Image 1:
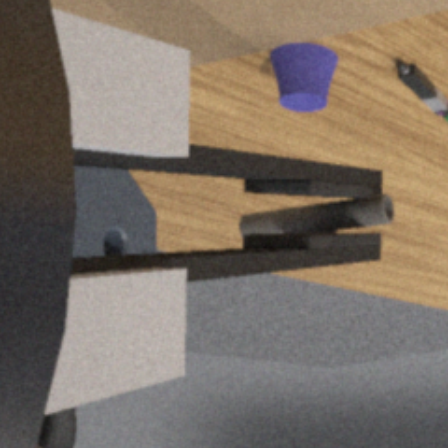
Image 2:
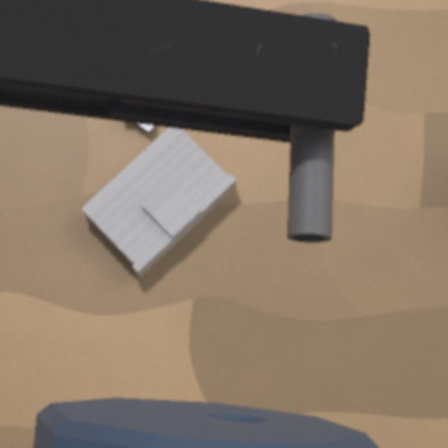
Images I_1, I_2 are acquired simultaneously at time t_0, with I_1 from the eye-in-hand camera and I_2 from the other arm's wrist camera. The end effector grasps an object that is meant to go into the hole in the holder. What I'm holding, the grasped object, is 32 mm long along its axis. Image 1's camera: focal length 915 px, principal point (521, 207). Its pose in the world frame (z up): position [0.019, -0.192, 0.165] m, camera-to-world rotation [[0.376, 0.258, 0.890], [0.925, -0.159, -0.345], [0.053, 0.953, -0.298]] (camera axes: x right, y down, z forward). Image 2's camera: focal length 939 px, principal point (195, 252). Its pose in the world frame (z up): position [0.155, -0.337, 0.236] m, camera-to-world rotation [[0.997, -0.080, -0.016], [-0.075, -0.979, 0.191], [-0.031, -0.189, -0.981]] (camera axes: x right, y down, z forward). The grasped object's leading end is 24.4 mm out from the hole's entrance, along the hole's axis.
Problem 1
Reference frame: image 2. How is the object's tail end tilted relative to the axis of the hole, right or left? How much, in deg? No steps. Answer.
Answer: left, 2.3 deg
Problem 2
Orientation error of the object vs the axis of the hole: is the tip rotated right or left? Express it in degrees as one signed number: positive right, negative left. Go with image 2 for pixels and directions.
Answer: +2.3
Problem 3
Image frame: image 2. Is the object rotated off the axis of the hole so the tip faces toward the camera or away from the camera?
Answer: toward
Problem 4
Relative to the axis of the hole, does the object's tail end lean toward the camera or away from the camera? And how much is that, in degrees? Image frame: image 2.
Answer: away, 7.9 deg
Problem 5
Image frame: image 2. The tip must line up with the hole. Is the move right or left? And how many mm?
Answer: left, 8 mm
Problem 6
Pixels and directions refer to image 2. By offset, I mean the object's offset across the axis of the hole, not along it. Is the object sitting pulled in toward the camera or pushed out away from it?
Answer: Pushed out away from the camera, 6 mm.
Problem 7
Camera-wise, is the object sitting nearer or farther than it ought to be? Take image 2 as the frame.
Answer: farther
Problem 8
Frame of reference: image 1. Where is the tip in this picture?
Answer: (247, 228)
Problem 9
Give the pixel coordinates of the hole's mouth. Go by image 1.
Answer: (115, 245)
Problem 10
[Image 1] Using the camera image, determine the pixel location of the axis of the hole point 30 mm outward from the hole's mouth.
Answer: (247, 248)
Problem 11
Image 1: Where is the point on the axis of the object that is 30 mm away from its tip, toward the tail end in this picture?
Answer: (380, 209)
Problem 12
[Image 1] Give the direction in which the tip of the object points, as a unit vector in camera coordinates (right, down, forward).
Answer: [-0.96, 0.13, 0.23]
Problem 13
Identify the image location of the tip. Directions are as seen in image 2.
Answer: (309, 238)
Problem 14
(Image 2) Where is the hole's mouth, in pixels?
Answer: (237, 417)
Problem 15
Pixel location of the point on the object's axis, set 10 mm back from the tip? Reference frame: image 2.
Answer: (311, 167)
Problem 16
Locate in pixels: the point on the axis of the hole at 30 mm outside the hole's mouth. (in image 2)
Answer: (255, 187)
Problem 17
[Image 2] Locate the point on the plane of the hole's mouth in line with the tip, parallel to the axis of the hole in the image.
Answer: (295, 417)
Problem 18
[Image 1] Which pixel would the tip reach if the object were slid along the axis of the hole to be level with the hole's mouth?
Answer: (144, 227)
